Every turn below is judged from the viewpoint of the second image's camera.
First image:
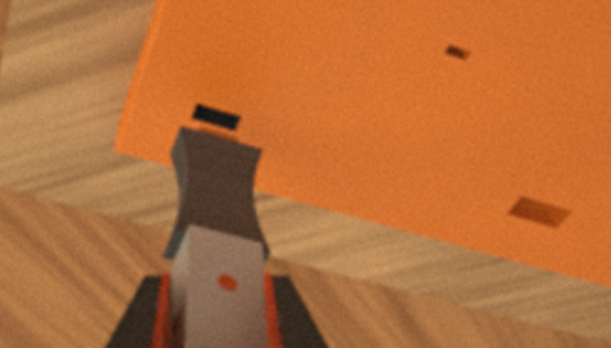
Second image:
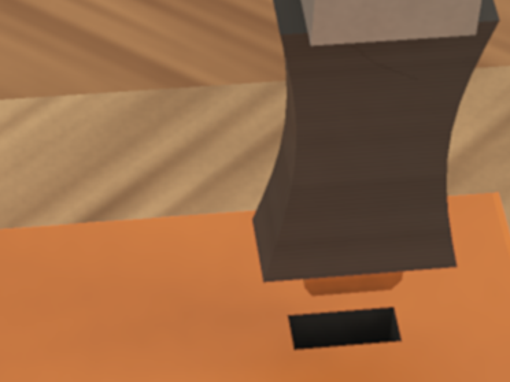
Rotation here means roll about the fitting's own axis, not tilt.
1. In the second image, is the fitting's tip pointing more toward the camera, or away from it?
away
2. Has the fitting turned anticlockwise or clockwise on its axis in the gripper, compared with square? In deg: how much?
clockwise, 19°
